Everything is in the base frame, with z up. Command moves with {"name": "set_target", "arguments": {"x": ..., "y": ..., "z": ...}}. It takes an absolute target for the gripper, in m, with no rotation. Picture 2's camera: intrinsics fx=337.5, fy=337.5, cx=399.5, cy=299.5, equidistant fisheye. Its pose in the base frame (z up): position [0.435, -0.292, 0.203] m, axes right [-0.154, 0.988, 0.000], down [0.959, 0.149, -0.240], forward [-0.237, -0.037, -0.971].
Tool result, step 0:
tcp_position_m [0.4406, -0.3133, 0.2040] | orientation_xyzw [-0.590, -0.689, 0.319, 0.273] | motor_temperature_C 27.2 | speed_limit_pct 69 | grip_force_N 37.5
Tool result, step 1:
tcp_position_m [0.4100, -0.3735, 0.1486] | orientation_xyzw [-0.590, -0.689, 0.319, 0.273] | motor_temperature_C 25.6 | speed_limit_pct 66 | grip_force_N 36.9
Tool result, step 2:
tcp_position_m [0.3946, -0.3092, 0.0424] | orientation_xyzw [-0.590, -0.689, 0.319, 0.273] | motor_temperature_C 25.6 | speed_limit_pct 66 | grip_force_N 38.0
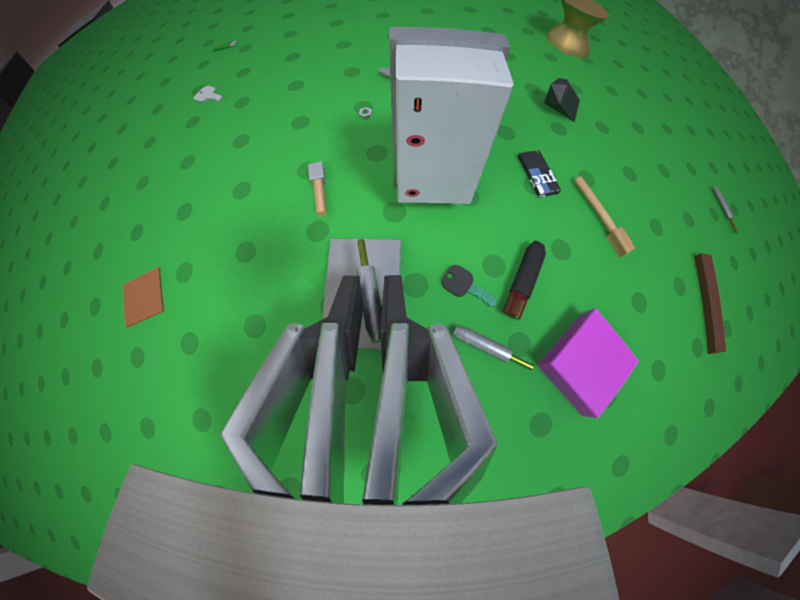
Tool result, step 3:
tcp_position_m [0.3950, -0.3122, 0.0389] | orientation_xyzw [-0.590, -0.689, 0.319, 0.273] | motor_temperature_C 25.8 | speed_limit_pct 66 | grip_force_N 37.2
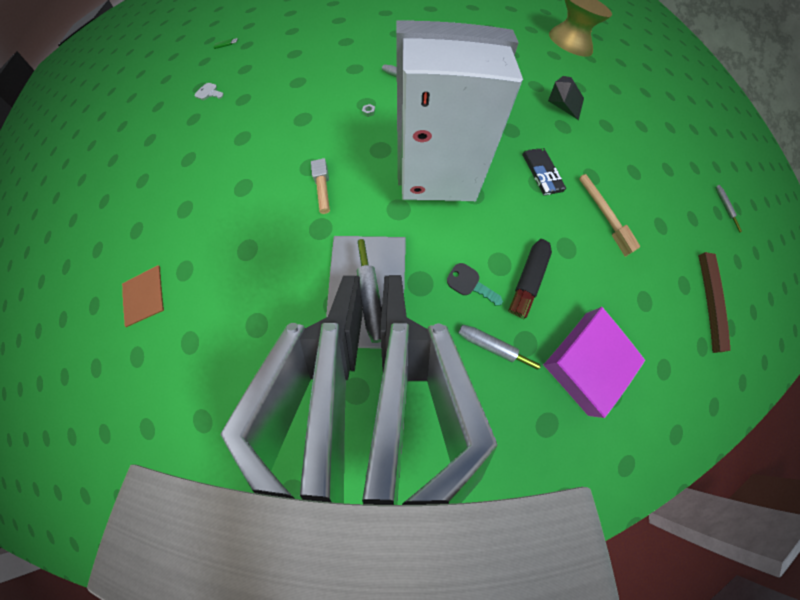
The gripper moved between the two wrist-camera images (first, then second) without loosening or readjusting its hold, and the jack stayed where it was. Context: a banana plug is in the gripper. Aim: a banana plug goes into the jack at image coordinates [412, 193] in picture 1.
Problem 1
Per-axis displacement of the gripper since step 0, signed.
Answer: [-0.0456, 0.0011, -0.1651]
